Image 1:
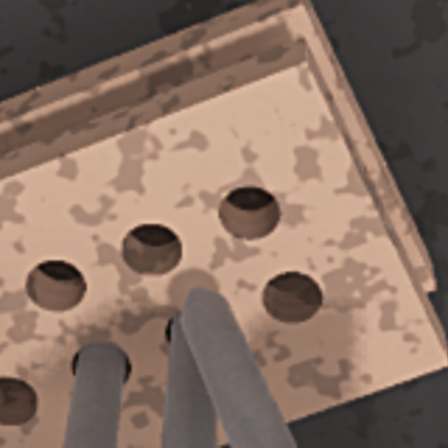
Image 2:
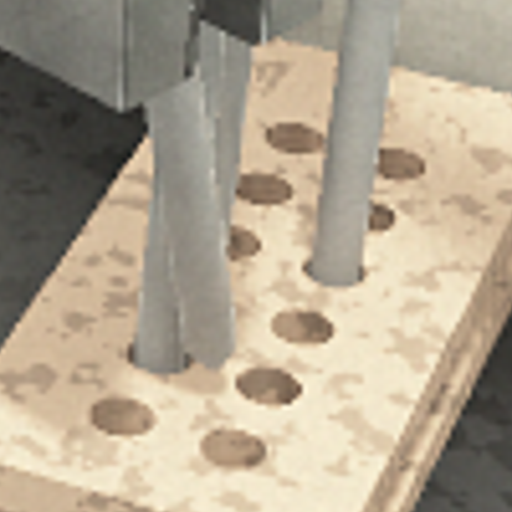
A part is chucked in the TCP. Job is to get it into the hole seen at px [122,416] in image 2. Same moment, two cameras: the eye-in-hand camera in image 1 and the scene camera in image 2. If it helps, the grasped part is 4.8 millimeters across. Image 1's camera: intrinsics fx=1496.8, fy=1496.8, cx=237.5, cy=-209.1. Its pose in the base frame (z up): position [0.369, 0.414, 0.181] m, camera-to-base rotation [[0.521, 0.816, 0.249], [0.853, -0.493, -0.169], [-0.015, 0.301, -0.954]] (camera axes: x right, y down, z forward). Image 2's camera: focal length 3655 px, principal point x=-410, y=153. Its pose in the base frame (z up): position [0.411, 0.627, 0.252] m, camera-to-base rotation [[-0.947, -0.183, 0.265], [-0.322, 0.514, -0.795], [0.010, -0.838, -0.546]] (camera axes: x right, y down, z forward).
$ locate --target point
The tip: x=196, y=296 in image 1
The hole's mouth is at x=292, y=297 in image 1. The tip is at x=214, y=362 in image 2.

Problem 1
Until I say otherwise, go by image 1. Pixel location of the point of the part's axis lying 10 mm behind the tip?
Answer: x=227, y=364
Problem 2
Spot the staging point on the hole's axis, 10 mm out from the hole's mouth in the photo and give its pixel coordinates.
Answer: x=294, y=368
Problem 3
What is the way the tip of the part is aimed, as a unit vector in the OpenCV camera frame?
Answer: [-0.29, -0.28, 0.92]
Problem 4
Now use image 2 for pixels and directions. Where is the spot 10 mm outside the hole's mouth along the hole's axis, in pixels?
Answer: x=132, y=323
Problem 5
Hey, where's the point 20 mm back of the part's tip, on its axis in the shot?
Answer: x=190, y=206
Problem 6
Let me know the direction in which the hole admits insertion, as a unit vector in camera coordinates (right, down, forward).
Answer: [-0.01, 0.84, 0.55]
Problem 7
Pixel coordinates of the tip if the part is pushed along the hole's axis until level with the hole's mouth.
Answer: x=211, y=390
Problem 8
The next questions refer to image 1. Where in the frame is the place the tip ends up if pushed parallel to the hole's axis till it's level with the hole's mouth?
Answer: x=198, y=276
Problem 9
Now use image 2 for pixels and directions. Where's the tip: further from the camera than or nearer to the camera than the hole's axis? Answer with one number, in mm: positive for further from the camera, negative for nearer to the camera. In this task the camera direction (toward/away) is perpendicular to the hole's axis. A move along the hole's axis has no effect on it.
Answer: 5.5
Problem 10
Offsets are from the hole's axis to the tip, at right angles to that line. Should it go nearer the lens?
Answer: Yes
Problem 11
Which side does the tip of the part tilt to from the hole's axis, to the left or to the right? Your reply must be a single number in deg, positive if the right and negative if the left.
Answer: 11
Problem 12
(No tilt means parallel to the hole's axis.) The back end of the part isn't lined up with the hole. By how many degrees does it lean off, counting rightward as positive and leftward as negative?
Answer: -11°
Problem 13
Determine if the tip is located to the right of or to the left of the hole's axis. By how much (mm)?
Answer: 7.4 mm right
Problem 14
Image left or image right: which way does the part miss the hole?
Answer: Image right
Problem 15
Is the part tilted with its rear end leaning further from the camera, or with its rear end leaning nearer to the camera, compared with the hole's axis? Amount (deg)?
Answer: 14° nearer
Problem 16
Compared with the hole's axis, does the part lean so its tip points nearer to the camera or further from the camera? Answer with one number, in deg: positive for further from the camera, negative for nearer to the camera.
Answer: 14
